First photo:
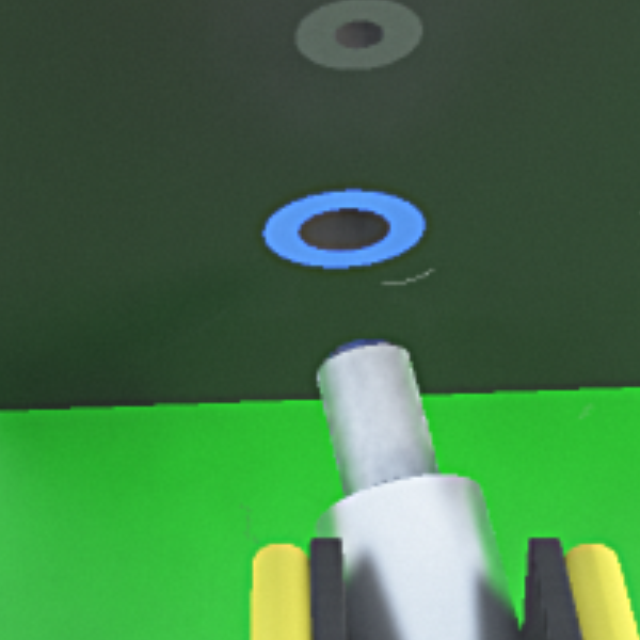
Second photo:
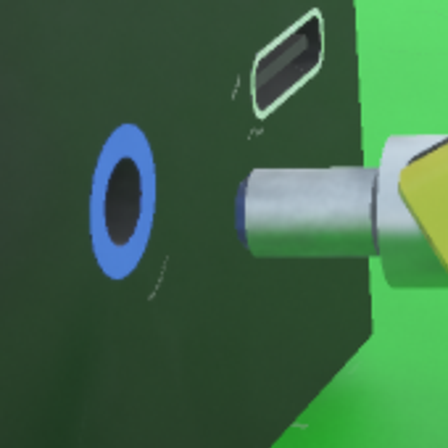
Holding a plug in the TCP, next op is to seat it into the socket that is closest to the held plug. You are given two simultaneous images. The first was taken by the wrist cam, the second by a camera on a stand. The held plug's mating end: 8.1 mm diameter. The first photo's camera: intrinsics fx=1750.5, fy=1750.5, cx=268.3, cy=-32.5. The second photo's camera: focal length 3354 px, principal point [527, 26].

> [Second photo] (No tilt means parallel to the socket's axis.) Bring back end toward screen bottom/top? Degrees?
Toward screen bottom, 4.8°
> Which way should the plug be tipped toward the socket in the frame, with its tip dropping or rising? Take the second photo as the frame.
rising
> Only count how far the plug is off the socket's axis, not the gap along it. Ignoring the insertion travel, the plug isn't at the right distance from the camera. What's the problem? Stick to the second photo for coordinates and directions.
It's too far from the camera.
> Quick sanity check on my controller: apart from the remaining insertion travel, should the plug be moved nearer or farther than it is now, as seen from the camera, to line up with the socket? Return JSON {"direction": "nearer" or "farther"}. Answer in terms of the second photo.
{"direction": "nearer"}
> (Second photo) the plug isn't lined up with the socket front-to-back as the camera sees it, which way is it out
back, away from the camera
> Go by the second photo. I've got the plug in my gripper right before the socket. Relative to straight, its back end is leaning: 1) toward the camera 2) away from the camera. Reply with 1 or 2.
2
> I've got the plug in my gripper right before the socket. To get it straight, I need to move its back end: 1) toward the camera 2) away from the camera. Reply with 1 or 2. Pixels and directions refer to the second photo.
1
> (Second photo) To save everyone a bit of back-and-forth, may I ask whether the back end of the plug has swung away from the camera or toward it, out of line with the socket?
Away
